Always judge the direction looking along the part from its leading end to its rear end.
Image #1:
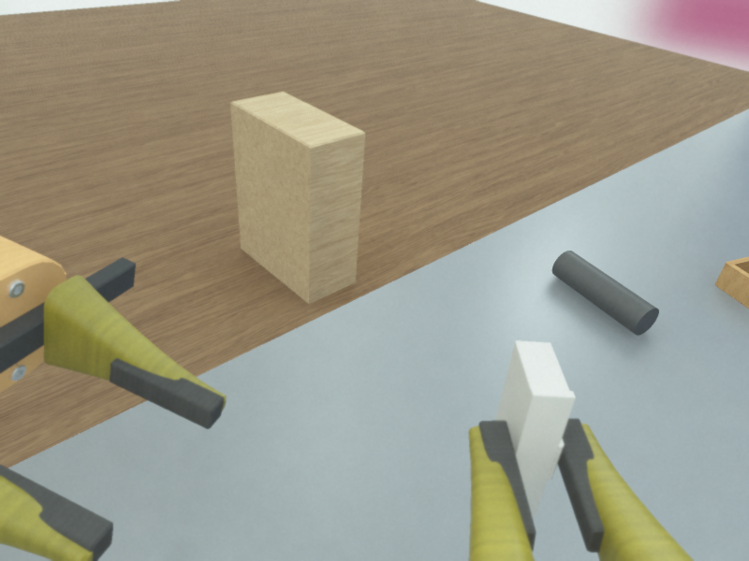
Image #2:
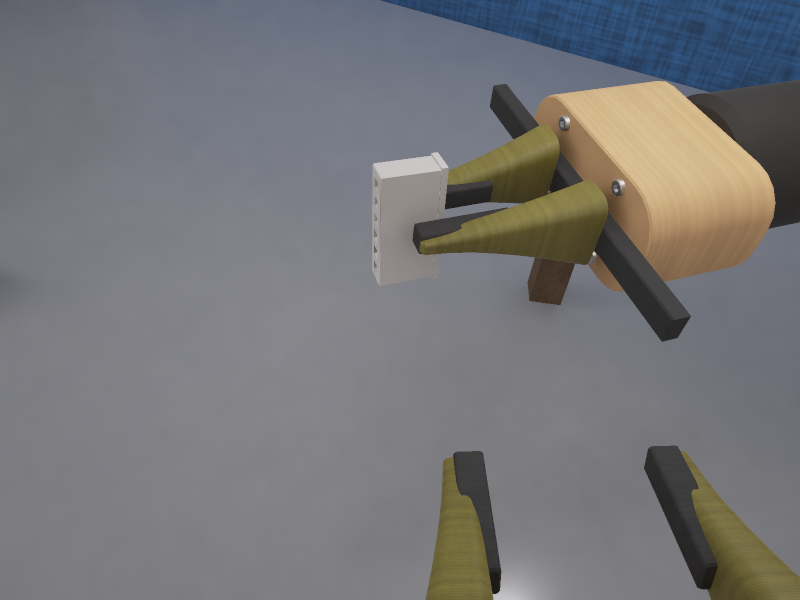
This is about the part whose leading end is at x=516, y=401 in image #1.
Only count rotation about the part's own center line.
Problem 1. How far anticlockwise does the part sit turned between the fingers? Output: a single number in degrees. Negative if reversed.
6.4
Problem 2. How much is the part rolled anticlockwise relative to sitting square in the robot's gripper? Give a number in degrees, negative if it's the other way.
6.4
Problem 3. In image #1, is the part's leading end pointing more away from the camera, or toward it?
Away
